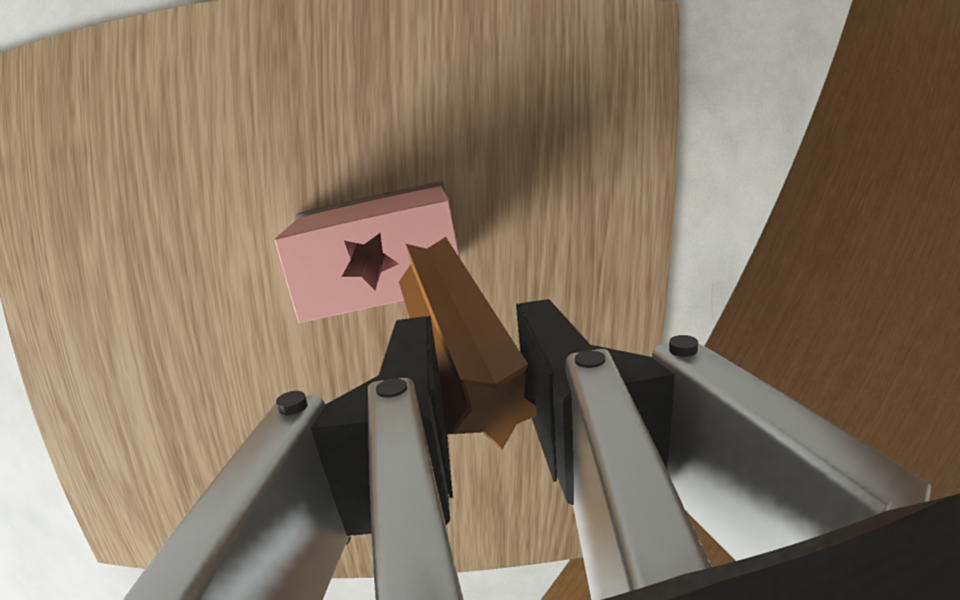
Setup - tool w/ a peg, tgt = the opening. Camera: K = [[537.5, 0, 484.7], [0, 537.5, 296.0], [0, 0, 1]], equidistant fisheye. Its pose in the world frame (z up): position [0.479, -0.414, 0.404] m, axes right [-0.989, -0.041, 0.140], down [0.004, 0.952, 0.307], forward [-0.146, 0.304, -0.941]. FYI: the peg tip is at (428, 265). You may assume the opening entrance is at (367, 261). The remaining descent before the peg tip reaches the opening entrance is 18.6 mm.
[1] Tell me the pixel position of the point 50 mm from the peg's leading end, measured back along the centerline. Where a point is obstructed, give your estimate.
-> (467, 345)
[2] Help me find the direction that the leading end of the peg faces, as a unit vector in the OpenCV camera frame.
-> [-0.26, -0.40, 0.88]
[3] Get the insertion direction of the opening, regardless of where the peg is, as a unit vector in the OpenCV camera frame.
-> [-0.14, -0.31, 0.94]
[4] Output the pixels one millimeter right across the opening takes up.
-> 3.0
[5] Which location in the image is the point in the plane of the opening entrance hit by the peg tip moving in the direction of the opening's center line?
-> (426, 251)
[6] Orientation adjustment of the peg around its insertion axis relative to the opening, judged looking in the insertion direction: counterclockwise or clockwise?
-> counterclockwise
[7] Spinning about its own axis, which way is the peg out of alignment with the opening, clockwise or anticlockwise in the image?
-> It's out clockwise.
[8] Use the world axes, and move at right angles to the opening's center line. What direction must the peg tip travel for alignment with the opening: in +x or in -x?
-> +x
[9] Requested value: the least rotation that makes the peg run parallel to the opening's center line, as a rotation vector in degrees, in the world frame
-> [6, 7, 0]
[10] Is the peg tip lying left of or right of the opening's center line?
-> right
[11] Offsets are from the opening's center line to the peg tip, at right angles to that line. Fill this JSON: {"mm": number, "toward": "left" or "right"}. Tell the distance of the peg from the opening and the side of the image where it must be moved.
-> {"mm": 20, "toward": "left"}
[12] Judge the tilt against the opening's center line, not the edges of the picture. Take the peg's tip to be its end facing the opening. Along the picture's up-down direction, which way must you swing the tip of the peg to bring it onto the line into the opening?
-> Downward
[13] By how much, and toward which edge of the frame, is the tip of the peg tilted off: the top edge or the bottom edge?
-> 6° toward the top edge
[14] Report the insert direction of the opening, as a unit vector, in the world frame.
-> [0.00, 0.00, -1.00]
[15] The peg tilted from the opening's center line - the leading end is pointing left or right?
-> left
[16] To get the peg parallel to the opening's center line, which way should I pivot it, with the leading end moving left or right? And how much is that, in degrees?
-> right, 7°
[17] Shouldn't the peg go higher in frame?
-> No
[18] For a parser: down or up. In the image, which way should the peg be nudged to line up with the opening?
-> down
